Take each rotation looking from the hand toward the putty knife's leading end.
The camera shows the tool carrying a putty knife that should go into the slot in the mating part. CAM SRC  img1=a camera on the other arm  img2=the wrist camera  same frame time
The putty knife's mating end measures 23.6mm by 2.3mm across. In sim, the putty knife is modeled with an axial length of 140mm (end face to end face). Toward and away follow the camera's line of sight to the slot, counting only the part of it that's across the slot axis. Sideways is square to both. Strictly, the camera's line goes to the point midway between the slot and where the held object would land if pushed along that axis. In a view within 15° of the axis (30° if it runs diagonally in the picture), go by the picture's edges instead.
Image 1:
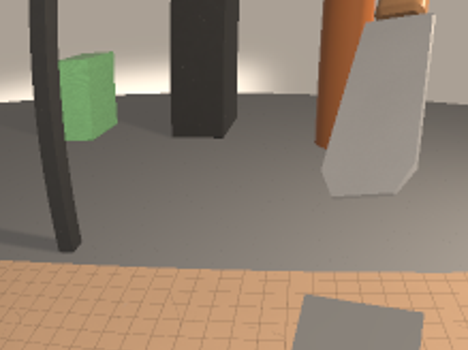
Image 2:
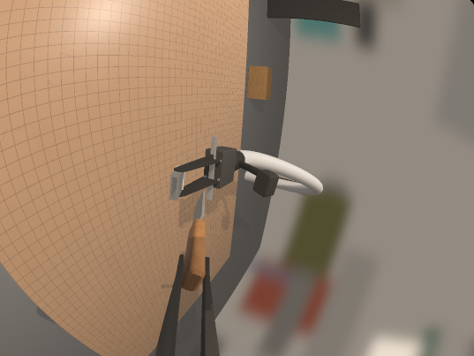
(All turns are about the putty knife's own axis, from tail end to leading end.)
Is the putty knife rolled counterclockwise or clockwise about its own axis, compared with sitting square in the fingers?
clockwise
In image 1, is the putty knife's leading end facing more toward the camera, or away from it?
toward
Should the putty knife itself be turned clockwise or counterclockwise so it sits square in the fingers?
counterclockwise
